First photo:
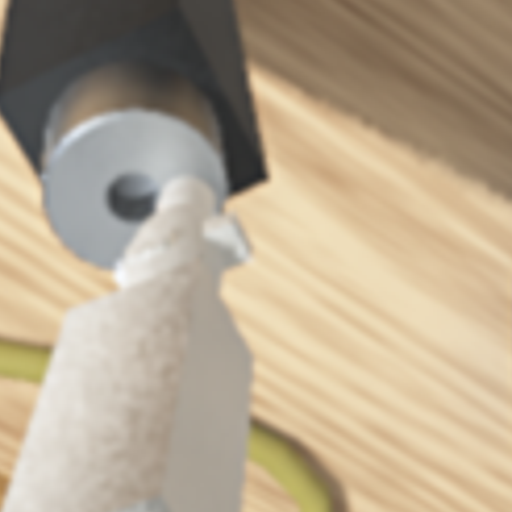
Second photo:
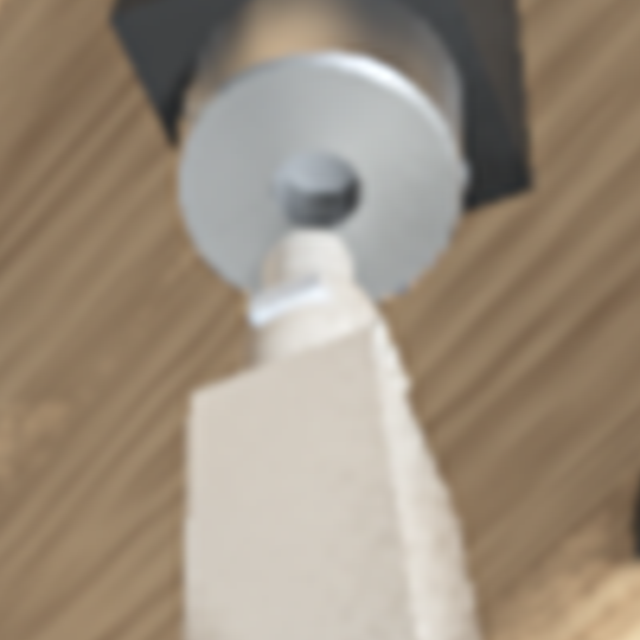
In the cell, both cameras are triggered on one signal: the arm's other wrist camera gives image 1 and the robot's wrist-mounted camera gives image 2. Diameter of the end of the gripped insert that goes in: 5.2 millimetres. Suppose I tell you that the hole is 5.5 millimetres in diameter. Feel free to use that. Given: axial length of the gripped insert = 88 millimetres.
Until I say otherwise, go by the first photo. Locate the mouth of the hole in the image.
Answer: (134, 197)

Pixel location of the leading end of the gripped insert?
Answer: (188, 201)

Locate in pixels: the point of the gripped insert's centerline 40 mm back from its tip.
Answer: (142, 429)

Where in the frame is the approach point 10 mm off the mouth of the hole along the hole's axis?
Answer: (135, 250)

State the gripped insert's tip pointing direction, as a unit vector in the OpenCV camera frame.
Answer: [0.12, -0.45, 0.88]

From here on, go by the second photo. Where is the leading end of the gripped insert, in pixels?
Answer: (308, 268)

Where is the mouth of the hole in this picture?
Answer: (317, 190)

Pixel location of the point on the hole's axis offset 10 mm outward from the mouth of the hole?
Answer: (309, 269)

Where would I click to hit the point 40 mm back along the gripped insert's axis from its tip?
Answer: (337, 589)

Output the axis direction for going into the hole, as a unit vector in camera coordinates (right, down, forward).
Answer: [-0.01, -0.52, 0.85]

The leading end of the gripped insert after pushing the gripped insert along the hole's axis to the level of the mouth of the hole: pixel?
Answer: (308, 264)

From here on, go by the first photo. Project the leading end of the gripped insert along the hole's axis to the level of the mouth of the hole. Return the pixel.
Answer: (187, 198)

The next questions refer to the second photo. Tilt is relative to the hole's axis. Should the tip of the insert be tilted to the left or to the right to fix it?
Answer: The tip should be tilted to the right.

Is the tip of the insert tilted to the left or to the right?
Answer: The tip is tilted to the left.

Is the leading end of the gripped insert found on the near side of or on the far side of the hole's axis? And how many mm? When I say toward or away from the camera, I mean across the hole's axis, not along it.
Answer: far side, 5.1 mm

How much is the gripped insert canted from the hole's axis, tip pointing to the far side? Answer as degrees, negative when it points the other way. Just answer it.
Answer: 7

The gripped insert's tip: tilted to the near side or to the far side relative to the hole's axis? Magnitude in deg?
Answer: far side, 7°
